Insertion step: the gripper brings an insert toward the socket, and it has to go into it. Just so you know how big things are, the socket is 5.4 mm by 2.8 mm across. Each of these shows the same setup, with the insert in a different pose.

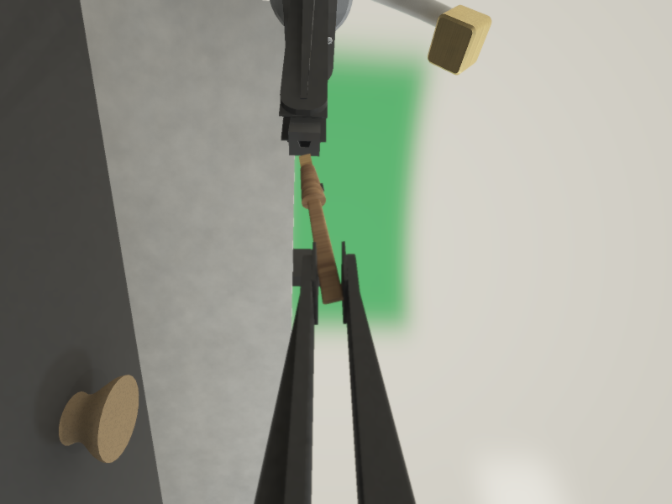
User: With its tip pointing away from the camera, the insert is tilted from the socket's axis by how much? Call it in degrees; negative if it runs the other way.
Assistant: -12
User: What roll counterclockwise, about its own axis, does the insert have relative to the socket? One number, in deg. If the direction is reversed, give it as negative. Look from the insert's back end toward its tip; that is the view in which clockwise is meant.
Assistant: 13
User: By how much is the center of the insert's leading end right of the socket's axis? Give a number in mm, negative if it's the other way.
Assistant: 0.7
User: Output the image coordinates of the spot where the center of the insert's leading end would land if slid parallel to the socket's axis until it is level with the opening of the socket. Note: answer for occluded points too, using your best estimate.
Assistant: (305, 146)

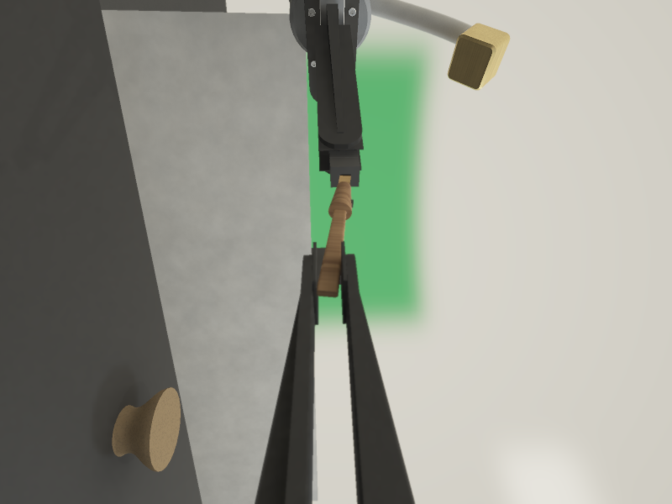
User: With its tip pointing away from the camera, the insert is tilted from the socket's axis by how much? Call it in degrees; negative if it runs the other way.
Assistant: 1
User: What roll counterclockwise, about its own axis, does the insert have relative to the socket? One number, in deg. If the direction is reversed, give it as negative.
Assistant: 0
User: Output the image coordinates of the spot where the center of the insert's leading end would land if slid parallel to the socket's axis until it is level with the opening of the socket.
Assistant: (344, 170)

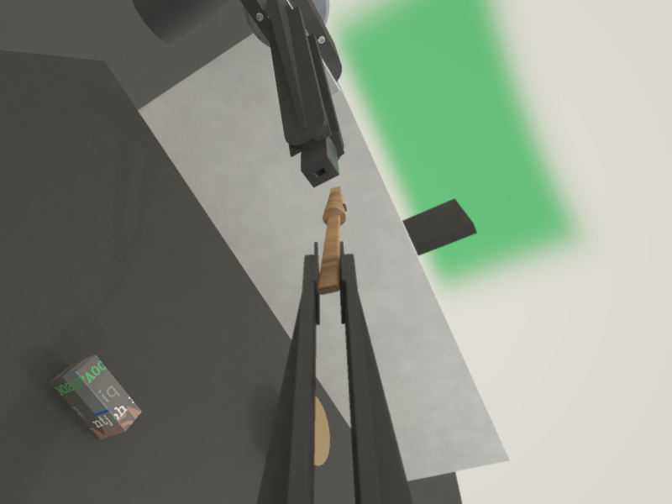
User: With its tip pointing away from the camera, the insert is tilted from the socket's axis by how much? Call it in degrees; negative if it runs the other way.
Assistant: 10
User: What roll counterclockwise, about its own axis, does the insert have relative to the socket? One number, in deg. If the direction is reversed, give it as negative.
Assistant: -11
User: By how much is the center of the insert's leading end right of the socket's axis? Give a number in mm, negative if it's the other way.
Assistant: 6.9
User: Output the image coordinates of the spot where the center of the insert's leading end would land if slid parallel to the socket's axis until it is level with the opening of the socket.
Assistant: (336, 187)

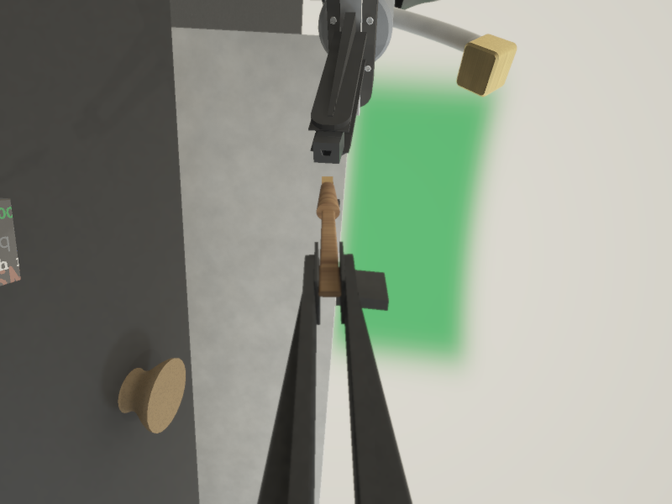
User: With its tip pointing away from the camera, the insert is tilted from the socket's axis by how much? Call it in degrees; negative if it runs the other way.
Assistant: -1
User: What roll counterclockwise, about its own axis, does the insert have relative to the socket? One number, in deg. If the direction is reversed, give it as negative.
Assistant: -2
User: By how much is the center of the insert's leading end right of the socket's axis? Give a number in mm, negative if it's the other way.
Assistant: 4.6
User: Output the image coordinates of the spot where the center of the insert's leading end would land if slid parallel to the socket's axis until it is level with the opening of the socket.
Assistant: (335, 151)

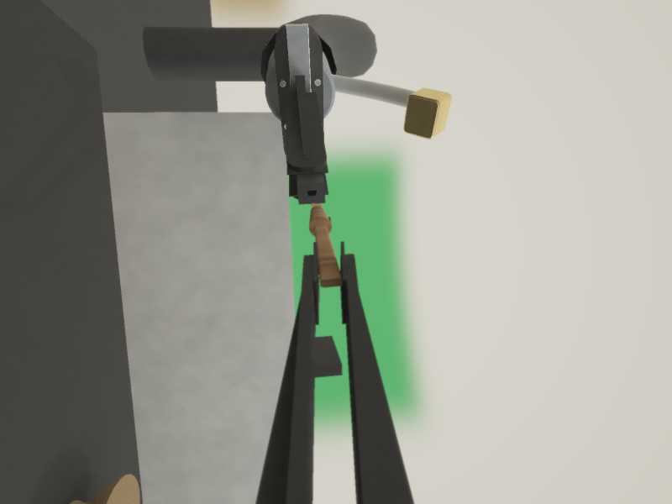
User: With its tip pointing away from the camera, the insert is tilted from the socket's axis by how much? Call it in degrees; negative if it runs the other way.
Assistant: 1
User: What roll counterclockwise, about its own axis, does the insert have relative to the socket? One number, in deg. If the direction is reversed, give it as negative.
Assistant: 1
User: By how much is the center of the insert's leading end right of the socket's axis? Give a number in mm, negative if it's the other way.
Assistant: 1.5
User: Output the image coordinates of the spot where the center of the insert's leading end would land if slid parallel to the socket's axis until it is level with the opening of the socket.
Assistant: (314, 197)

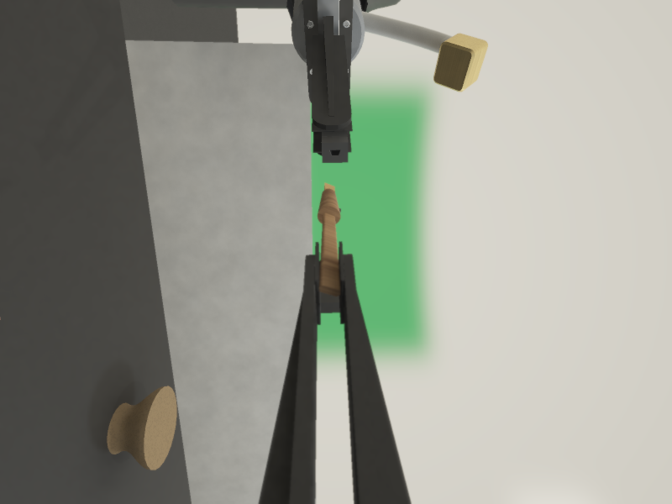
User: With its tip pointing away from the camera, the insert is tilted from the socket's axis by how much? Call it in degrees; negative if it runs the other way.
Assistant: 0
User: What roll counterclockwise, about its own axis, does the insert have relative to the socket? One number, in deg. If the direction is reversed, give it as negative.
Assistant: -25
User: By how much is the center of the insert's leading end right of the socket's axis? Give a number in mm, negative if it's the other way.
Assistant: -3.9
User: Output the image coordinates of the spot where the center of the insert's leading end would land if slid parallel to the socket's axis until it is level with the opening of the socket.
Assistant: (327, 159)
